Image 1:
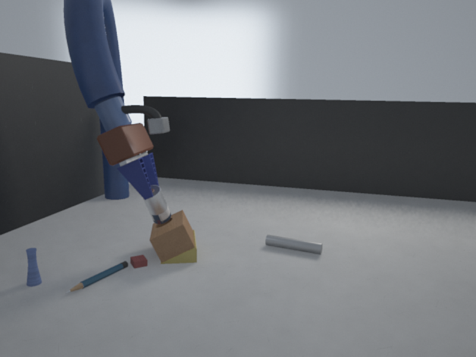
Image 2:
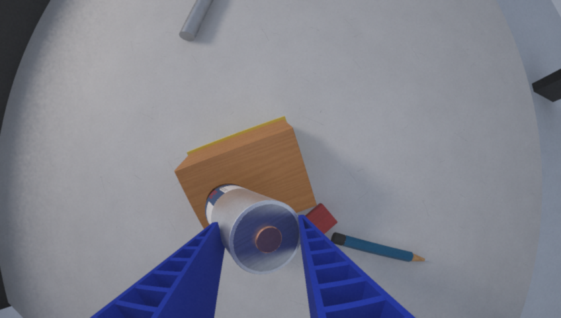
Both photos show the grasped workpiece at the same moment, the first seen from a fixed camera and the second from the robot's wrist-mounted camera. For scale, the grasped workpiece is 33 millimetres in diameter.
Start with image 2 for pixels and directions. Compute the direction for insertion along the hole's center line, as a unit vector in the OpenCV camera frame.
[-0.12, -0.28, 0.95]
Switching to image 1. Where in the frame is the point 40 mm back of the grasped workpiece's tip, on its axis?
[154, 200]
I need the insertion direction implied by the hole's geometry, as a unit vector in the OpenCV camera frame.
[0.40, 0.88, 0.24]
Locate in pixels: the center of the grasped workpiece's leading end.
[162, 217]
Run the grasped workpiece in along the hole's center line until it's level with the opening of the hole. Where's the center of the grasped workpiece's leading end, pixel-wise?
[164, 222]
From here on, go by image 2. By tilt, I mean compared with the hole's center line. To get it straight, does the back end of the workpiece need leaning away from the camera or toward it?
Away from the camera
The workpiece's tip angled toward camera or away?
away
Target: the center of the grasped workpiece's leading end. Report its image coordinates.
[229, 209]
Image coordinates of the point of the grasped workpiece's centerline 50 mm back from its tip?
[258, 231]
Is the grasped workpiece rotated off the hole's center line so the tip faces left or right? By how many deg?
left, 16 deg
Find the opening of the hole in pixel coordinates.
[229, 205]
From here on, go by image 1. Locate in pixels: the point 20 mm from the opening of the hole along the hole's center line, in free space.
[158, 212]
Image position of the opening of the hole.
[163, 222]
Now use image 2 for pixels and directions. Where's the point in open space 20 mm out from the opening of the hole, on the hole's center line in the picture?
[227, 220]
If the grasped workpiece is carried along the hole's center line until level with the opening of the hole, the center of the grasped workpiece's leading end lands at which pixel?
[230, 202]
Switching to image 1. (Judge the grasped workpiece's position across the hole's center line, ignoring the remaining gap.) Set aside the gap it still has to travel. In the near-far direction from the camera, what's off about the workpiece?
It's too near the camera.
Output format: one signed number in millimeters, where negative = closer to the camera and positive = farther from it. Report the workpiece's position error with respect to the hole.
-2
